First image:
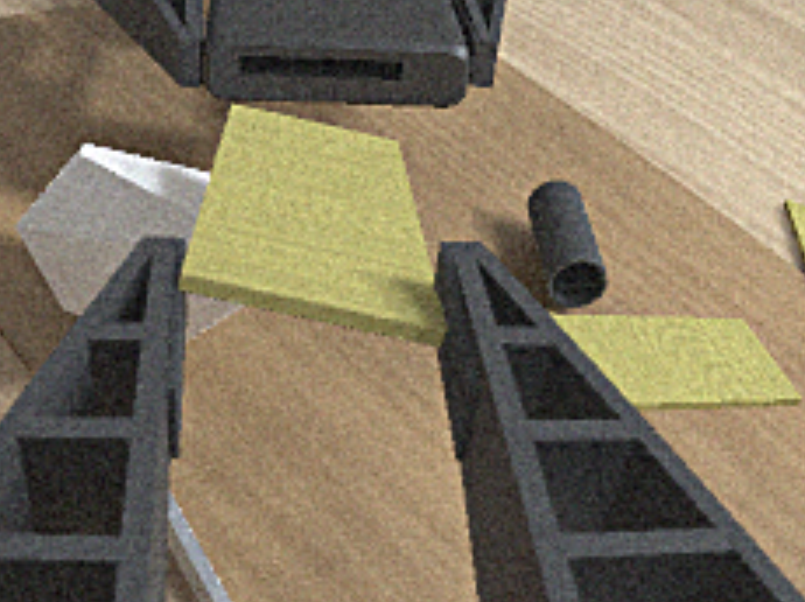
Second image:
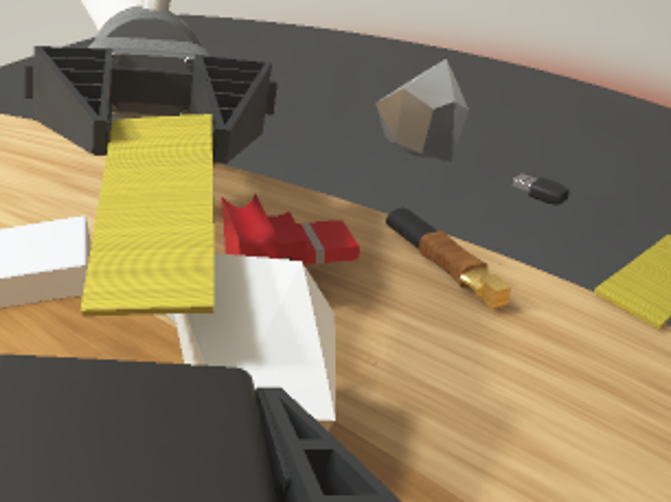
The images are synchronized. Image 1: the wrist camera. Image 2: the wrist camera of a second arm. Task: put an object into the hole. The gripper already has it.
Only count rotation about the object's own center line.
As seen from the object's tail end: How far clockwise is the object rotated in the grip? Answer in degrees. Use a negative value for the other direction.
11
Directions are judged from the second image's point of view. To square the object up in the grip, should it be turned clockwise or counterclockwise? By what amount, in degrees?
11 degrees clockwise
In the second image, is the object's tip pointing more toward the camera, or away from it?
toward
